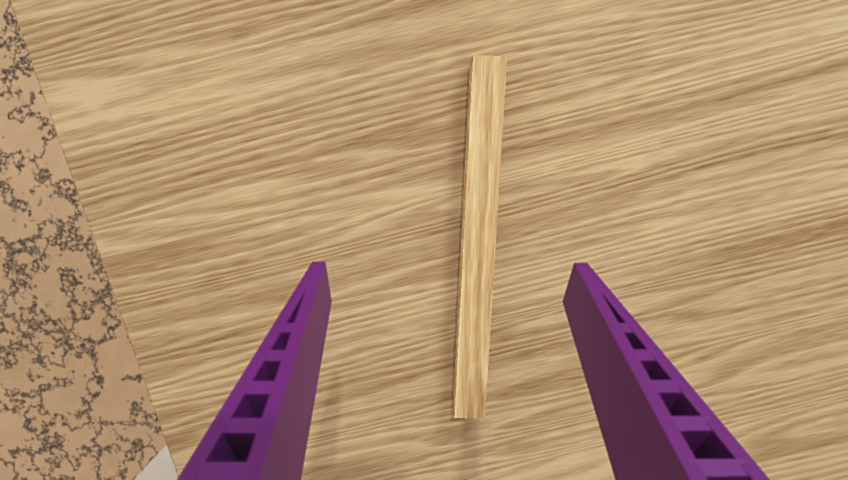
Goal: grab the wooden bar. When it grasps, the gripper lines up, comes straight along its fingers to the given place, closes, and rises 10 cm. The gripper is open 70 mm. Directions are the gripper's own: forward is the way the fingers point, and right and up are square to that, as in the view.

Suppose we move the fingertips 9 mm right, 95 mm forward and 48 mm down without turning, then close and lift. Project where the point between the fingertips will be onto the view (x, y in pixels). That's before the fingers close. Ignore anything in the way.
(450, 223)

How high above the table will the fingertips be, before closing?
13 mm

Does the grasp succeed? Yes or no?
Yes
